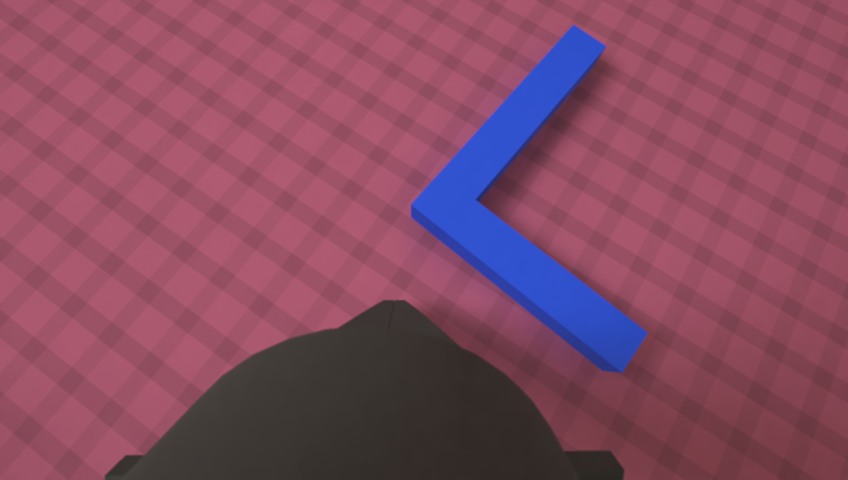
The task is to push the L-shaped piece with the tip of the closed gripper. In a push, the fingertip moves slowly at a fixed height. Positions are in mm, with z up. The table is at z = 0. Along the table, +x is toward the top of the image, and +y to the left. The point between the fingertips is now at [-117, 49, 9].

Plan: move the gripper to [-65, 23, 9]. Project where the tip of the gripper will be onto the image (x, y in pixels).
[455, 196]

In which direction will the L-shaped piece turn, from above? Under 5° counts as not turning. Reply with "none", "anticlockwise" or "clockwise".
clockwise
